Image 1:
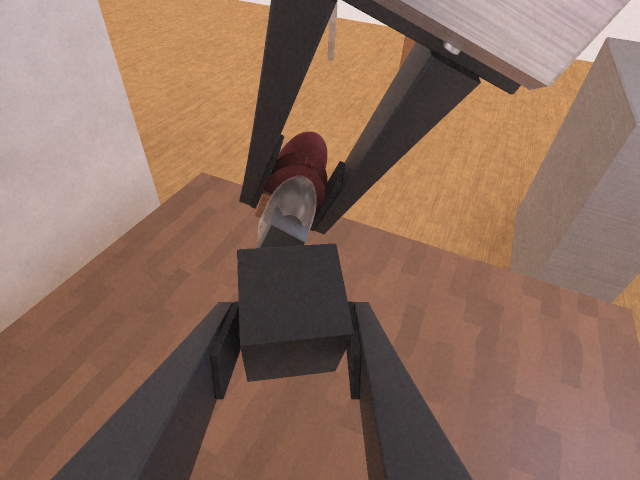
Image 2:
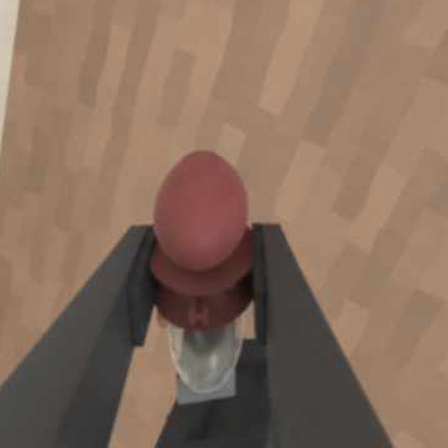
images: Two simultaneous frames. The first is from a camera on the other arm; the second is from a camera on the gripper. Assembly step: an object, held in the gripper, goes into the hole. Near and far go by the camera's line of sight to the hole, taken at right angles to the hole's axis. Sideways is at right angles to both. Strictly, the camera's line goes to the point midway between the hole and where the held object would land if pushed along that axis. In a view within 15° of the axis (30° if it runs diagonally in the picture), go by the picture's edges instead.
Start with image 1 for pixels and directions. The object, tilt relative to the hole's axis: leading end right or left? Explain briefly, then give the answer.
Leading end at (278, 251)
50 mm back along its center line: (297, 171)
If it were straight, that would be at (269, 156)
The difference has a component of 27.5 px right
At about 2.21 px/mm, that's 27.5 / 2.21 = 12.4 mm
Its back end leans asin(12.4 / 50) = 14° that way, so its leading end points left
So: left

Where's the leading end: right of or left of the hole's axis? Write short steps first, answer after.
Leading end at (278, 251), hole at (290, 272)
Gap along the axis ≈ 9.3 mm
Pushed straight in, it lands at (280, 273)
Its miss has a component of 9.8 px left
Scale that way ≈ 2.78 px/mm
Offset = 9.8 / 2.78 = 3.5 mm
So: left

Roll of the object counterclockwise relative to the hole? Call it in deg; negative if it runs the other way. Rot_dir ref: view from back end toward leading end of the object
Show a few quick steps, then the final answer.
Across its leading end, its midline runs from (261, 245) to (295, 257)
Matched to the hole, that would run from (260, 249) to (296, 254)
So it's rolled about 18° counterclockwise
So: 18

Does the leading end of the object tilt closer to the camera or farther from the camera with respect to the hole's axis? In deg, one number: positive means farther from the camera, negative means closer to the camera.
-10

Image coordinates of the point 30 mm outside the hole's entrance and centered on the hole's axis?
(282, 207)

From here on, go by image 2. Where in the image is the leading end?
(209, 367)

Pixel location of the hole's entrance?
(231, 392)

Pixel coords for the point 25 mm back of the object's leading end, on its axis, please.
(206, 291)

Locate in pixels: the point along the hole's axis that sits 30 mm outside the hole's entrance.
(194, 312)

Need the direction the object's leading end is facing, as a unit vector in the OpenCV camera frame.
[0.02, 0.94, 0.33]

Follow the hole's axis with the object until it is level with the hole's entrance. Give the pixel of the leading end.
(220, 391)

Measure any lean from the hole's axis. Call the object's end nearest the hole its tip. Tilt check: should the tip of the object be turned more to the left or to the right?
right

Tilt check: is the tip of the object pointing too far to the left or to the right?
left
